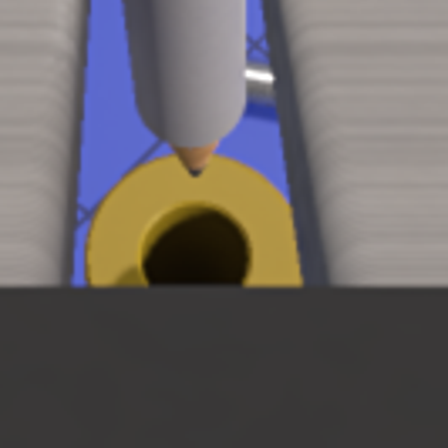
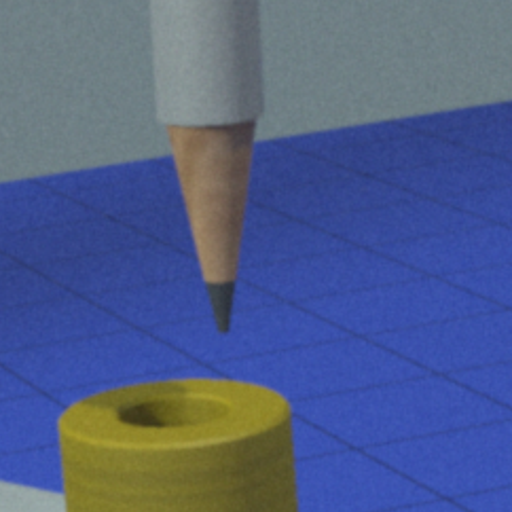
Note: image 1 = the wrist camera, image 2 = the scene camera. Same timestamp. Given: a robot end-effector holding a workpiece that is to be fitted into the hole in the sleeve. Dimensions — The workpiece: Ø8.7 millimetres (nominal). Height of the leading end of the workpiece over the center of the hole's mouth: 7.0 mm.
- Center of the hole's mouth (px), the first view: [194, 256]
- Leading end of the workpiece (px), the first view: [195, 172]
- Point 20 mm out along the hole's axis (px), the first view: [200, 179]
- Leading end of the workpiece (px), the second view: [223, 332]
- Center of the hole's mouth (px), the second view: [173, 410]
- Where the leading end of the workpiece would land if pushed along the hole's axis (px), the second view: [230, 413]
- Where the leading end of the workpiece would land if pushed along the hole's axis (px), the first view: [194, 199]

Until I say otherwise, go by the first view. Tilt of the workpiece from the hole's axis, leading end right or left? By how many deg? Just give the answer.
Right, 3 deg

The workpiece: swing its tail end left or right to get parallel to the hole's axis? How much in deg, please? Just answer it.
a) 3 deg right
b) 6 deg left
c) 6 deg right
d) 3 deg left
a

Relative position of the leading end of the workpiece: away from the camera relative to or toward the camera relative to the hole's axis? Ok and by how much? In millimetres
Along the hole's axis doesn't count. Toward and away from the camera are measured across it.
Away, 5.1 mm

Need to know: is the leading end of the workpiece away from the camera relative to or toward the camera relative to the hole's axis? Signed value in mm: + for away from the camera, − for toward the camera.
5.1

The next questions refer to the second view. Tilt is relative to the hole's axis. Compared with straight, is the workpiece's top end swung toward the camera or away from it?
The top end is swung away from the camera.

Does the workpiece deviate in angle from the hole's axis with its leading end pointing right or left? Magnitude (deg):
Left, 1 deg
